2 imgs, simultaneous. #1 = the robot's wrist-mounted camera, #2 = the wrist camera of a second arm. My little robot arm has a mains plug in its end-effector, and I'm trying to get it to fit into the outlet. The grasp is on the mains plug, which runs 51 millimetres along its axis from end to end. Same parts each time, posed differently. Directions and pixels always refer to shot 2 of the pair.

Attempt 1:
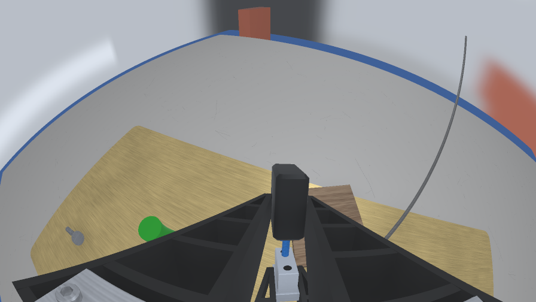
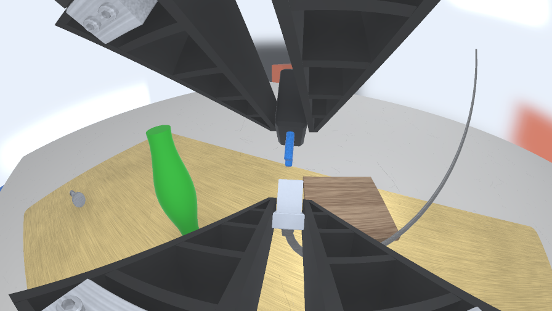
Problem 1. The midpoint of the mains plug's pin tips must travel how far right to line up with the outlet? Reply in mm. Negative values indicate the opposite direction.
2.0

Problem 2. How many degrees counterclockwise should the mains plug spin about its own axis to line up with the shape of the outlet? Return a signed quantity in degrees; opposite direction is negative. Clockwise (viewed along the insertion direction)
0

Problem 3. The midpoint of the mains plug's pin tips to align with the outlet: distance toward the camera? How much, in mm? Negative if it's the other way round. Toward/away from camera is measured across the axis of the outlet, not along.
-0.8

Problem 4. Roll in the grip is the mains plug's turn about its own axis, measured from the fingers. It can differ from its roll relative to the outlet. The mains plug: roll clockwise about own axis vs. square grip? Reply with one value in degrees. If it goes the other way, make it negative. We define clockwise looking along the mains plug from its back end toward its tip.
-8

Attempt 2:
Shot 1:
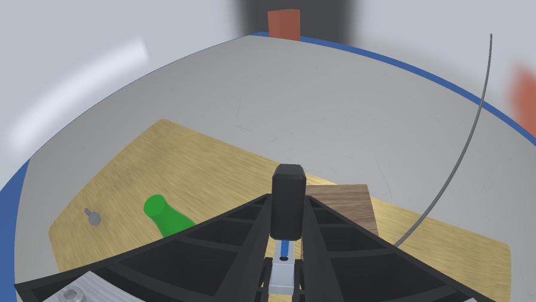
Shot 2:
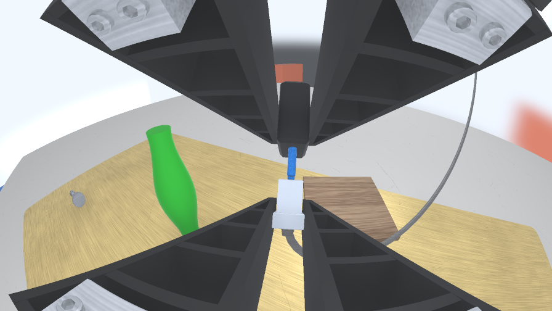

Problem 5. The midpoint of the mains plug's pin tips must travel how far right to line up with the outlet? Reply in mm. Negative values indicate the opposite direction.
0.0

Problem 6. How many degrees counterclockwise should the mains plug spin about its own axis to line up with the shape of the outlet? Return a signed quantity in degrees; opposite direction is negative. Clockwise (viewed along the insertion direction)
0

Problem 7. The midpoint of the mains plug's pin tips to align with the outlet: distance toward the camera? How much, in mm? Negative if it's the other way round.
0.0

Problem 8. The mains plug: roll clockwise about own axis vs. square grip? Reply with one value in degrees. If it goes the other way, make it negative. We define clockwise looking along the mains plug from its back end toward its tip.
0

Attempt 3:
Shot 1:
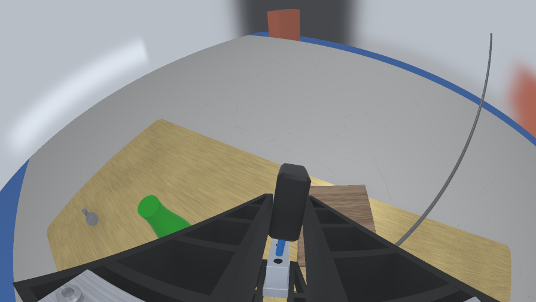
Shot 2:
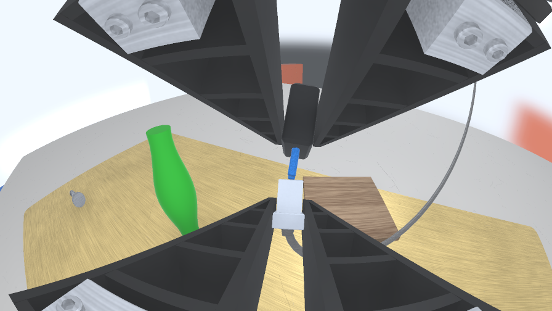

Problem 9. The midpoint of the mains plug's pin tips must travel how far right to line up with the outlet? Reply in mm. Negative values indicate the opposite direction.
-0.1

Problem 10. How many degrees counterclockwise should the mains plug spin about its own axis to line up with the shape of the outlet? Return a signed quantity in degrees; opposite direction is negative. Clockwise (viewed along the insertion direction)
0

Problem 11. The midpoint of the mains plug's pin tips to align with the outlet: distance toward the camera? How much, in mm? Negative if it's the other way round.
2.6

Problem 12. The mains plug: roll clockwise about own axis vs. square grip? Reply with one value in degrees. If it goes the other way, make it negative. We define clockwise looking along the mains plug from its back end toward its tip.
0
